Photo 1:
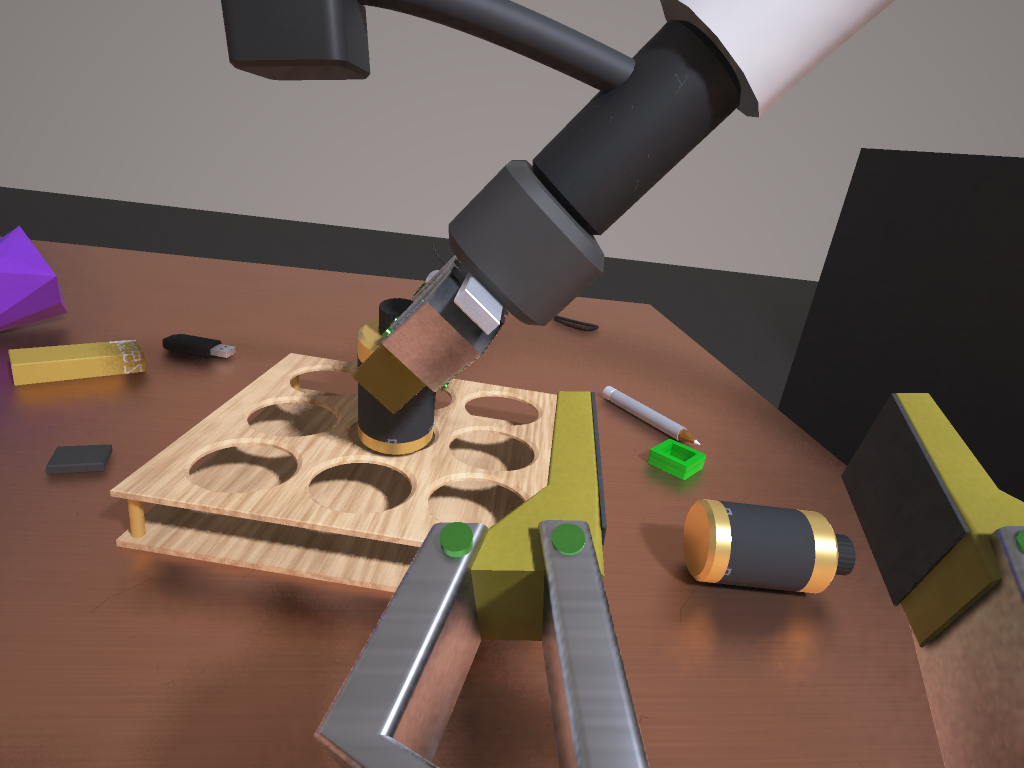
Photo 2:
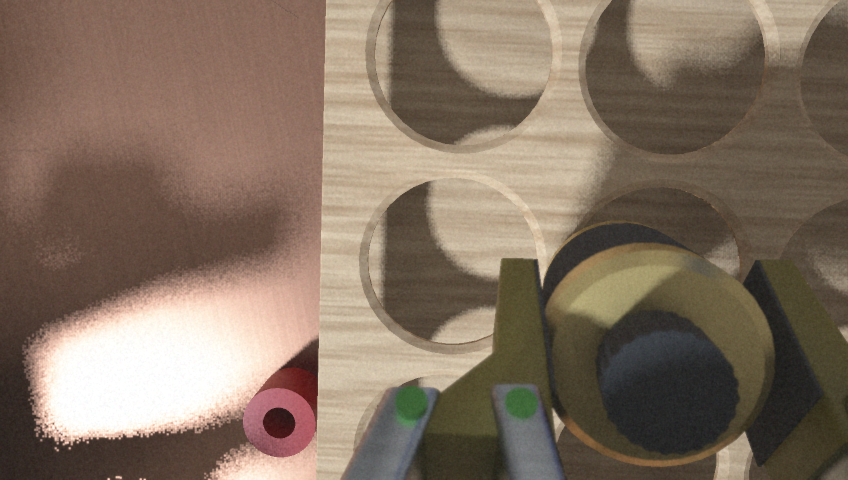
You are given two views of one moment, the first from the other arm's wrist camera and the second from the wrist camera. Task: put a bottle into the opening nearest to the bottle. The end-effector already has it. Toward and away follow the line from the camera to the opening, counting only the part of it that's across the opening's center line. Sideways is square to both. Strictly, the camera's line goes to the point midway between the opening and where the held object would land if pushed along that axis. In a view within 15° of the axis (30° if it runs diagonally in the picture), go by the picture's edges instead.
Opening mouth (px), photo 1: (392, 431)
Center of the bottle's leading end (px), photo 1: (395, 434)
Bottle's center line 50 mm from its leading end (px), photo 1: (398, 342)
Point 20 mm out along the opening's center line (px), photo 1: (395, 394)
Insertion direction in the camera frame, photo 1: [-0.13, 0.92, 0.37]
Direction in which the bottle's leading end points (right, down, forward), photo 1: [-0.12, 0.85, 0.52]
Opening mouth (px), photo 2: (657, 274)
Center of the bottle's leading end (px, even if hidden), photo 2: (616, 292)
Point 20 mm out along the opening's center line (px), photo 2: (689, 291)
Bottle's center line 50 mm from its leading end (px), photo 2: (648, 354)
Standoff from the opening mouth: 3.8 mm
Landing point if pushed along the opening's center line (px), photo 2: (611, 288)
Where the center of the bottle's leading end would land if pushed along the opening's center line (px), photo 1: (395, 441)

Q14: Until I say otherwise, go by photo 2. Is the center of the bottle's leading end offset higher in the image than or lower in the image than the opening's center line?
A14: Lower

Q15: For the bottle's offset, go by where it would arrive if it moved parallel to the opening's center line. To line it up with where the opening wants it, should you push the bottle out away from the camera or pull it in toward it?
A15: Push out

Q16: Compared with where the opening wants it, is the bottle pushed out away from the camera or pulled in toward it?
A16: Pulled in

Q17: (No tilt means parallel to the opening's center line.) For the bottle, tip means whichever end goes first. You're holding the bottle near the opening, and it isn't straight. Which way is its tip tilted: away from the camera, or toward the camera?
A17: away

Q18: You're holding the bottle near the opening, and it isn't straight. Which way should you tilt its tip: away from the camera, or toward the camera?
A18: toward

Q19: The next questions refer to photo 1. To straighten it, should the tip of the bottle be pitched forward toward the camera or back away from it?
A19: The tip should be pitched forward toward the camera.

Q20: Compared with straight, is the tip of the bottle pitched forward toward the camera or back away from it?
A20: The tip is pitched back away from the camera.
